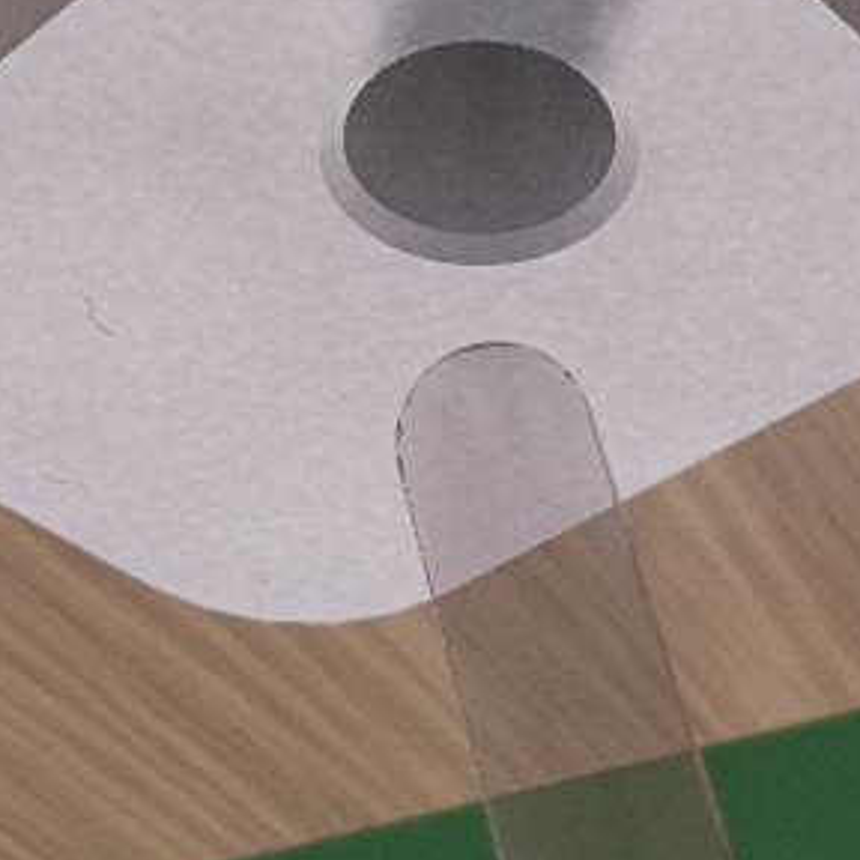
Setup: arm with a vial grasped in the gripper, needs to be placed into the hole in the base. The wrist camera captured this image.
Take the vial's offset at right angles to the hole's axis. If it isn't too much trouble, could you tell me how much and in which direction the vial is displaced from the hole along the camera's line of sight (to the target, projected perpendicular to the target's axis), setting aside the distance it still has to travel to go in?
5.5 mm away from the camera
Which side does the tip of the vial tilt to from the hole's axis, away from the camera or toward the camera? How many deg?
1° toward
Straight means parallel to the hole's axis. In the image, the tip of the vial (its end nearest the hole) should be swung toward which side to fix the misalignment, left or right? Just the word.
right
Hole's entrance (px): [478, 159]
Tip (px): [473, 366]
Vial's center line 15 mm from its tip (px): [557, 658]
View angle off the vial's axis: 53°
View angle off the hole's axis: 47°
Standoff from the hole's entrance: 6.7 mm
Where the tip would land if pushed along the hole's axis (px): [476, 246]
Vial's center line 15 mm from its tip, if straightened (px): [466, 663]
